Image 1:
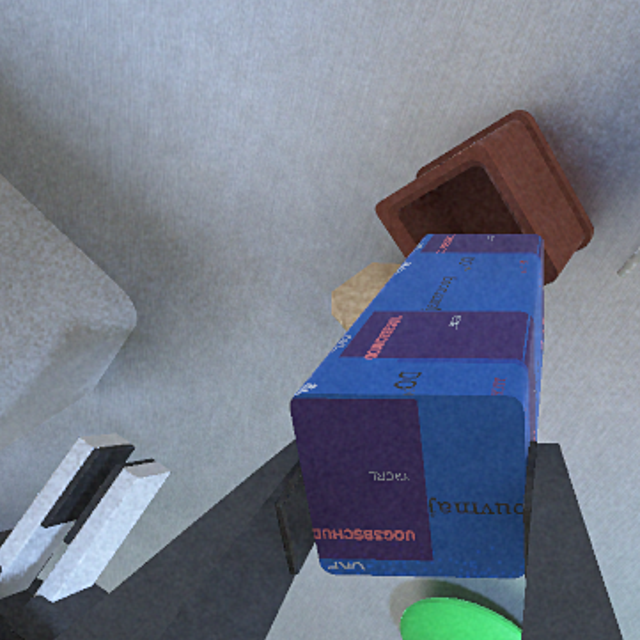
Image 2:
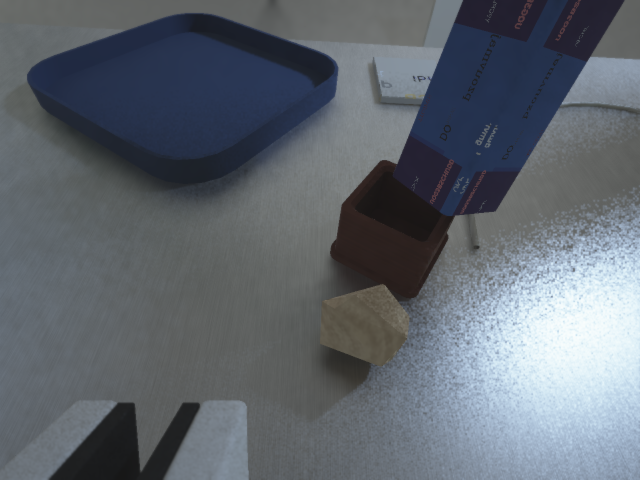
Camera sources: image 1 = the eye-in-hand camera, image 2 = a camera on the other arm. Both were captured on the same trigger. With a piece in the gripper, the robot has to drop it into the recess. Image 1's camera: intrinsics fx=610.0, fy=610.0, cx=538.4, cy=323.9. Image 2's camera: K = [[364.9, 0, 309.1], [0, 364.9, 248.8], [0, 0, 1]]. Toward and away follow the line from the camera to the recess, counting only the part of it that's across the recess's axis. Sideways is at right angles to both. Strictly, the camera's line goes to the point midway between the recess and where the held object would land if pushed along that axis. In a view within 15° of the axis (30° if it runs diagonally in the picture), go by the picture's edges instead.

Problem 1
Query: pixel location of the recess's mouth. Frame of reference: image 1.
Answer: [464, 241]
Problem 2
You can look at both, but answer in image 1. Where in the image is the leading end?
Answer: [485, 291]
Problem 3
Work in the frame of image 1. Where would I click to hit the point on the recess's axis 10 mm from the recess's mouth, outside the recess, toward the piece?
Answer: [448, 256]
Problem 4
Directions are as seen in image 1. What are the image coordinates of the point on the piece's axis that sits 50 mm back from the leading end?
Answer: [455, 375]
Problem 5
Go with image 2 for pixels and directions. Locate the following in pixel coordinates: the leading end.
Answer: [443, 192]
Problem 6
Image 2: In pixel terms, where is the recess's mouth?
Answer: [404, 200]
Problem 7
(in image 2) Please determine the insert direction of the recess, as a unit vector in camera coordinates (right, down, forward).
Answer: [-0.05, 0.63, 0.77]
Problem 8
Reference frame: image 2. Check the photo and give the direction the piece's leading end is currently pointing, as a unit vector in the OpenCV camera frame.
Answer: [-0.24, 0.79, 0.56]
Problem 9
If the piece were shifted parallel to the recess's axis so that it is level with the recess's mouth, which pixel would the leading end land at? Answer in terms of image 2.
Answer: [436, 208]
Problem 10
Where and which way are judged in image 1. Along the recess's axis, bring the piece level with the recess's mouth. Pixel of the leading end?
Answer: [497, 277]
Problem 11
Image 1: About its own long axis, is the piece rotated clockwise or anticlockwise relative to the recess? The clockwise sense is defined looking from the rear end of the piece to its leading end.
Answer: Clockwise
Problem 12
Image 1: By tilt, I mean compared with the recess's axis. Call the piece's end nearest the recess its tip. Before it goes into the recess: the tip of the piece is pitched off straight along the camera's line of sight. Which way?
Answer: Away from the lens
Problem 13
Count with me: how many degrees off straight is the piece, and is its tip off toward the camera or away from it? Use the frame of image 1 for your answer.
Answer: 18 degrees, away from the camera.
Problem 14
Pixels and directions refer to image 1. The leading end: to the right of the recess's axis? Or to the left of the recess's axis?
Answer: Right
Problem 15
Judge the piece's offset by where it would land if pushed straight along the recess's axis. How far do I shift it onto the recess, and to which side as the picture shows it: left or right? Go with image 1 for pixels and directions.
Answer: 14 mm to the left
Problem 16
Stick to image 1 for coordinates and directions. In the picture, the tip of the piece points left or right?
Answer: left
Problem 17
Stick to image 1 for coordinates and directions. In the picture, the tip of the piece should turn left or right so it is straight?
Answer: right
